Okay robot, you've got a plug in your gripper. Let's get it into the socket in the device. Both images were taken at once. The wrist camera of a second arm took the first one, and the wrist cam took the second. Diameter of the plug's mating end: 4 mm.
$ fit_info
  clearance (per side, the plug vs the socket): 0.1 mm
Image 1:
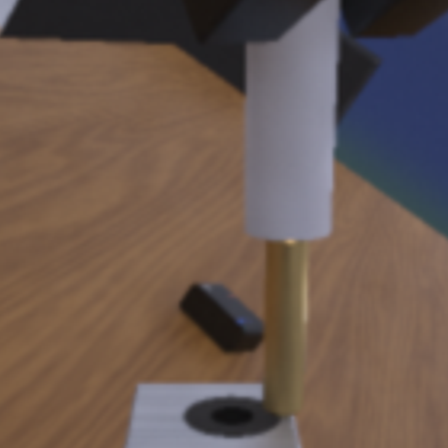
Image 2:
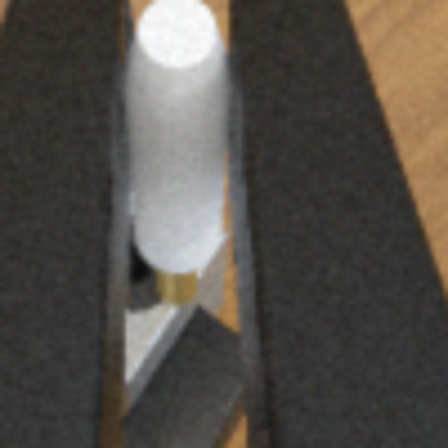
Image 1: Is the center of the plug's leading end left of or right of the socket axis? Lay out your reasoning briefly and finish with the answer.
Tip at (283, 411), socket at (232, 416)
Gap along the axis ≈ 0.2 mm
Pushed straight in, it lands at (283, 413)
Its miss has a component of 50.9 px right
Scale that way ≈ 10.28 px/mm
Offset = 50.9 / 10.28 = 5.0 mm
Final answer: Right

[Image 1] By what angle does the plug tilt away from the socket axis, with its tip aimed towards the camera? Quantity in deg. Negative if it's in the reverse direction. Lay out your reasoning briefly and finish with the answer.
If it were straight, the plug would be seen about 65° from end-on
It's seen about 67° from end-on
Its tail end leans 67 - 65 = 2° farther from the camera, so its tip points closer to the camera
Final answer: 2

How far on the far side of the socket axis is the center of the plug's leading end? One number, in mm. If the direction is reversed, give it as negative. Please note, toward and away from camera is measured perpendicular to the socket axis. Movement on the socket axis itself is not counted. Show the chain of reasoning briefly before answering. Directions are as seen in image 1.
Image 1: tip at (283, 411), socket at (232, 416)
Image 2: tip at (177, 287), socket at (133, 263)
Let g be the gap along the axis, d the offset away from image 1's camera, and s the offset to the right in image 1
s ≈ 5.0 mm
In image 1 it looks 0.5 mm out along the axis: 0.91 g + 0.42 d - 0.01 s = 0.5
In image 2 it looks 4.1 mm across the axis (right is positive): 0.72 d + 0.69 s = 4.1
Solving: g = 0.2 mm, d = 0.9 mm
Final answer: 0.9
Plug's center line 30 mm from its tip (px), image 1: (290, 96)
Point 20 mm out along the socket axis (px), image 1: (233, 213)
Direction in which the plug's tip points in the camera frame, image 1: [0.00, 0.95, 0.31]
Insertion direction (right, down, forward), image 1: [0.00, 0.94, 0.33]
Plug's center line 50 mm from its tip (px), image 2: (177, 80)
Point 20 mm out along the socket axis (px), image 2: (125, 198)
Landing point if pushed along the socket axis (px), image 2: (177, 287)

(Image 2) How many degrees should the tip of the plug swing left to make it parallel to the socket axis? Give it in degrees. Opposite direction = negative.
-1
